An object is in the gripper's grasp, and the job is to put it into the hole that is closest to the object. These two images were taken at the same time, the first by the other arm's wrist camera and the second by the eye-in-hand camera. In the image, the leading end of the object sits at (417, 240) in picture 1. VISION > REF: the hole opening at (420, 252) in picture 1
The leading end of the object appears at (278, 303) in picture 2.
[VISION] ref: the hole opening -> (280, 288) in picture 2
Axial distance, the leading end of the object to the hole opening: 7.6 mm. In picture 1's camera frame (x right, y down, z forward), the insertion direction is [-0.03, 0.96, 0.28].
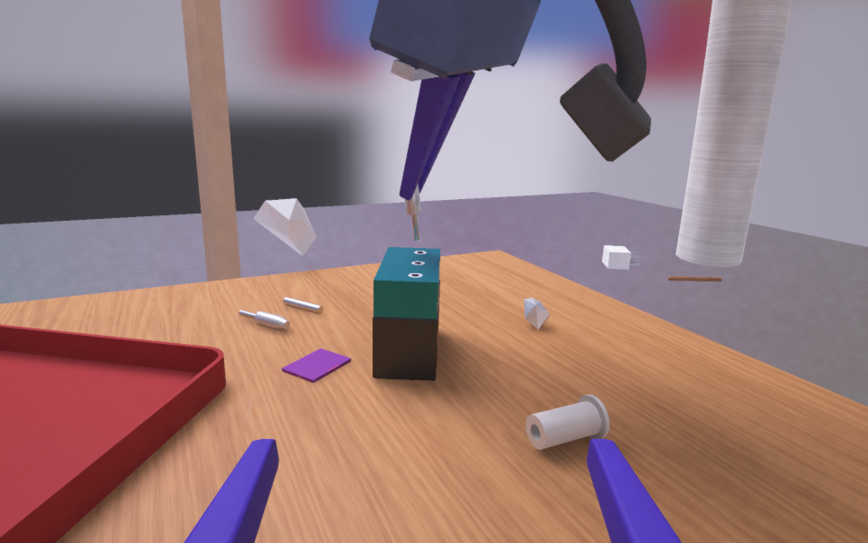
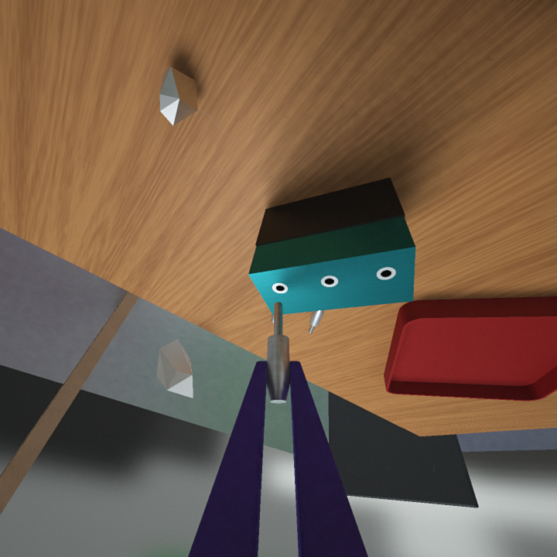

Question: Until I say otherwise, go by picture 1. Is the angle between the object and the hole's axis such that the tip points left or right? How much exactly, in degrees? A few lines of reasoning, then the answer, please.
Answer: Tip at (417, 240)
20 mm back along its center line: (413, 209)
If it were straight, that would be at (417, 208)
The difference has a component of 4.3 px left
At about 1.62 px/mm, that's 4.3 / 1.62 = 2.7 mm
Its back end leans asin(2.7 / 20) = 8° that way, so its tip points right
Answer: Right, 8°
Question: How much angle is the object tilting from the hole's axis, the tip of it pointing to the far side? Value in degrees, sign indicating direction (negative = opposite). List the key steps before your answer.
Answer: If it were straight, the object would be seen about 76° from end-on
It's seen about 72° from end-on
Its back end leans 76 - 72 = 4° to the near side, so its tip points to the far side
Answer: 4
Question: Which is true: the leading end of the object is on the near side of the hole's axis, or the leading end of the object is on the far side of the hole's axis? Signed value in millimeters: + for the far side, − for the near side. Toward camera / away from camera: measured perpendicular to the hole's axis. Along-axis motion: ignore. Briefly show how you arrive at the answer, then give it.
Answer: Picture 1: tip at (417, 240), hole at (420, 252)
Picture 2: tip at (278, 303), hole at (280, 288)
Let g be the gap along the axis, d the offset away from picture 1's camera, and s the offset to the right in picture 1
s ≈ -2.1 mm
In picture 1 it looks 7.6 mm out along the axis: 0.97 g + 0.26 d = 7.6
In picture 2 it looks 0.3 mm across the axis (right is positive): -0.88 d - 0.47 s = 0.3
Solving: g = 7.6 mm, d = 0.8 mm
Answer: 0.8
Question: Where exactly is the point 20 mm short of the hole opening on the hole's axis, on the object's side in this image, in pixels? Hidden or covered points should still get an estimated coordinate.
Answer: (421, 221)
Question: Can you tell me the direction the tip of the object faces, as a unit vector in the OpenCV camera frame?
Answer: [0.10, 0.93, 0.35]
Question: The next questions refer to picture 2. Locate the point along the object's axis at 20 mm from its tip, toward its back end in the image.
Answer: (278, 343)
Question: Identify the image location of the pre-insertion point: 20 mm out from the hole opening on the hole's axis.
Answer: (274, 322)
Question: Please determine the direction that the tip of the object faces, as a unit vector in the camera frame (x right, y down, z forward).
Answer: [0.00, -0.80, 0.61]
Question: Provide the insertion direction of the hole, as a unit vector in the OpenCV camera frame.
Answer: [0.12, -0.73, 0.67]
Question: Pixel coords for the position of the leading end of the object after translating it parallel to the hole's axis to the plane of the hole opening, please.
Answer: (280, 291)
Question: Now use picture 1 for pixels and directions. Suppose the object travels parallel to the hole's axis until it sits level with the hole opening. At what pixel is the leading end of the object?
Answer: (417, 252)
